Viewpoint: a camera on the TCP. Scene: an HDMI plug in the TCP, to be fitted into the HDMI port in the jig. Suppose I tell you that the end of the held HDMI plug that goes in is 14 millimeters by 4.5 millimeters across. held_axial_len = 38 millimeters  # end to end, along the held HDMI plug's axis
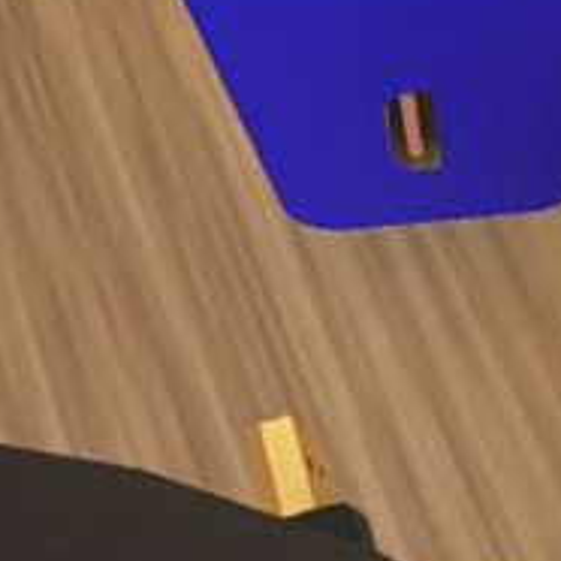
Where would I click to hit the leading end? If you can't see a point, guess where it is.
[281, 433]
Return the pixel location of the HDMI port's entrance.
[412, 133]
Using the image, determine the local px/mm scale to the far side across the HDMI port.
5.3
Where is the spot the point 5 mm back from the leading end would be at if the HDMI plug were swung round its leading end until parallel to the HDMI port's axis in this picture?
[283, 484]
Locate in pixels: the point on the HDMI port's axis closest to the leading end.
[440, 408]
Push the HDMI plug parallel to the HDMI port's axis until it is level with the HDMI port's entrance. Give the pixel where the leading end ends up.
[269, 155]
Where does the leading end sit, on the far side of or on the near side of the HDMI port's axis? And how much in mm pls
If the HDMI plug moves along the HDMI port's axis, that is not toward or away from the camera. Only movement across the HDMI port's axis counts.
Far side, 3.8 mm
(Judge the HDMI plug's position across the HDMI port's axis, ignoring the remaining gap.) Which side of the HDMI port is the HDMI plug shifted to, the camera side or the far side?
The far side, 3.8 mm.
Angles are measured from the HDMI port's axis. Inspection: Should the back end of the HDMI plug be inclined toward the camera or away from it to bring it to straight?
The back end should be inclined 4° toward the camera.
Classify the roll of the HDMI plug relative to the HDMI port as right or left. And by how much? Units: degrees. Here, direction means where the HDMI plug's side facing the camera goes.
0 degrees
